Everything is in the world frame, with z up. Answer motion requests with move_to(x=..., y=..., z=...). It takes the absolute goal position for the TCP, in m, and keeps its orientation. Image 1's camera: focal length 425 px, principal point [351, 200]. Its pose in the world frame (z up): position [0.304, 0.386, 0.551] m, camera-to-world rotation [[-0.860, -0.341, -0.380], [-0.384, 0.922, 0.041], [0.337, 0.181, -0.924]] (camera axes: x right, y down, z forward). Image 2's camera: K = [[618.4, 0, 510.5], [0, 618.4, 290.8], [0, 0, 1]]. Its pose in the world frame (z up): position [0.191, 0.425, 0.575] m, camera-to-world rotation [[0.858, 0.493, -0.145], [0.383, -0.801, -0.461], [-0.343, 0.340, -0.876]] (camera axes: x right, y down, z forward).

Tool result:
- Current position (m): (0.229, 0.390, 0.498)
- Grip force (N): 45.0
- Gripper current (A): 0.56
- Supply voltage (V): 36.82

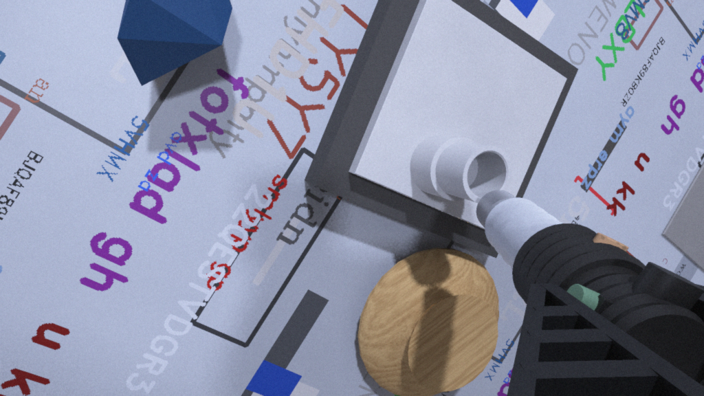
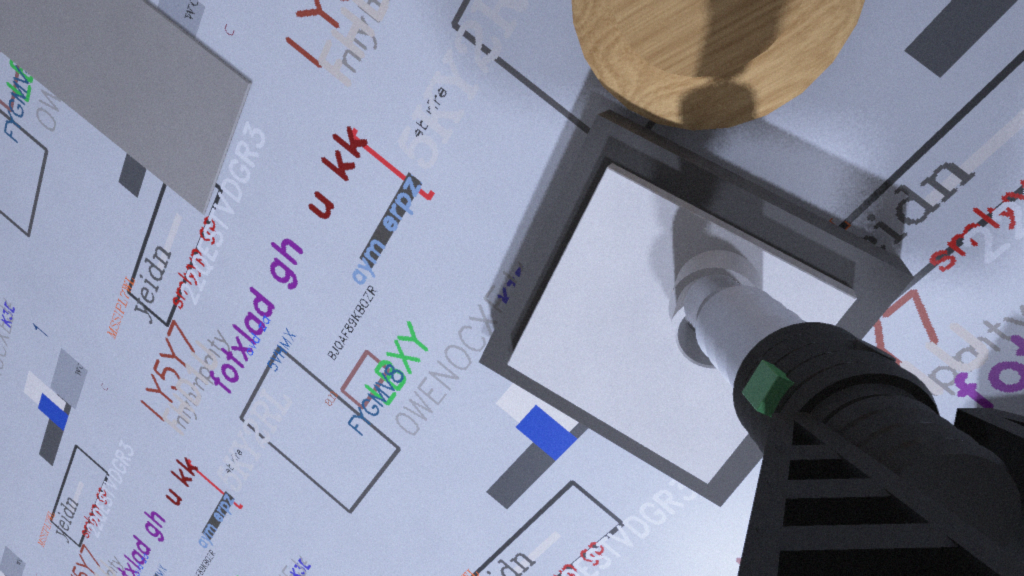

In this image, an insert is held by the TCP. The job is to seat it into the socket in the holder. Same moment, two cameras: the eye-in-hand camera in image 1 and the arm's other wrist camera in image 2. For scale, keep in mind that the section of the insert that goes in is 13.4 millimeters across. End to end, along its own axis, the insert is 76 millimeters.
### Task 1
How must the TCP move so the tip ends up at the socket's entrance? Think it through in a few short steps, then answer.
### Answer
Now at (0.229, 0.390, 0.498)
Move by (0.005, -0.009, -0.005)
x: 0.229 + 0.005 = 0.234
y: 0.390 - 0.009 = 0.381
z: 0.498 - 0.005 = 0.493
Answer: move_to(x=0.234, y=0.381, z=0.493)
